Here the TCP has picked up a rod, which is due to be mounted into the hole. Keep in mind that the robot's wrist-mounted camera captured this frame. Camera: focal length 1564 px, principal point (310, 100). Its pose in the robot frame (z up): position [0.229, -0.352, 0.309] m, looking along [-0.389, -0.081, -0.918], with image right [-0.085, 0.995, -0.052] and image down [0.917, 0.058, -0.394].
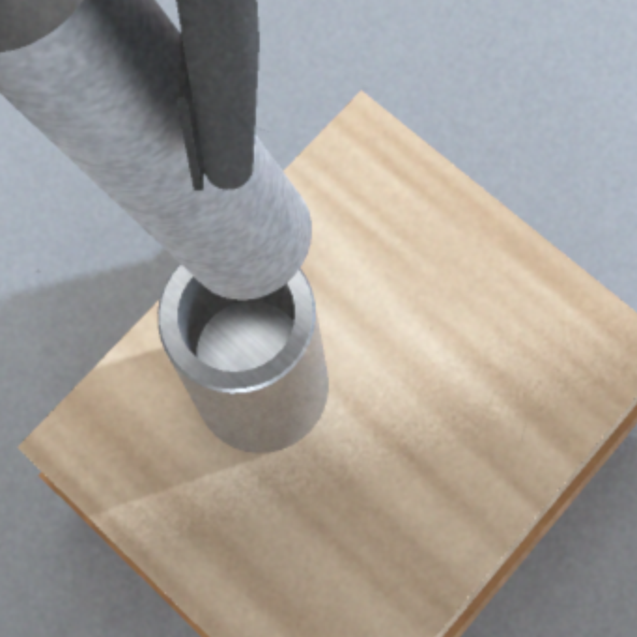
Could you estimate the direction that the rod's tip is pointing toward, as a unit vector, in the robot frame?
[0.00, 0.20, -0.98]
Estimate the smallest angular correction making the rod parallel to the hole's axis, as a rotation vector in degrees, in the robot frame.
[-12, 0, 0]
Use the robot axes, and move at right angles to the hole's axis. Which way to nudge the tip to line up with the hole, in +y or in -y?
-y
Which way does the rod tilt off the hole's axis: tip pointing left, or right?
Right
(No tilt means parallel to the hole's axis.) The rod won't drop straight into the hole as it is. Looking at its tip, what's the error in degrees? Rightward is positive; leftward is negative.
+11°
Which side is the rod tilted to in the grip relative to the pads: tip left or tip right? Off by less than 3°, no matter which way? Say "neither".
Right
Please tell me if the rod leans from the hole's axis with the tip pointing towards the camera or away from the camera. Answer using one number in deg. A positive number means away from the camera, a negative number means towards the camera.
-4
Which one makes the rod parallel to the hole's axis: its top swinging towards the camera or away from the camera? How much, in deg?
Towards, 4°
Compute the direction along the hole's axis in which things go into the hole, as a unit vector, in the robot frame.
[0.00, 0.00, -1.00]
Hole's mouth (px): (236, 313)
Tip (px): (248, 235)
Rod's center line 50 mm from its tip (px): (88, 55)
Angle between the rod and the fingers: 15°
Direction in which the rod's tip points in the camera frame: [0.25, 0.40, 0.88]
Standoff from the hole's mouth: 31 mm
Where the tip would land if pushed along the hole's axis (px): (268, 308)
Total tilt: 12°
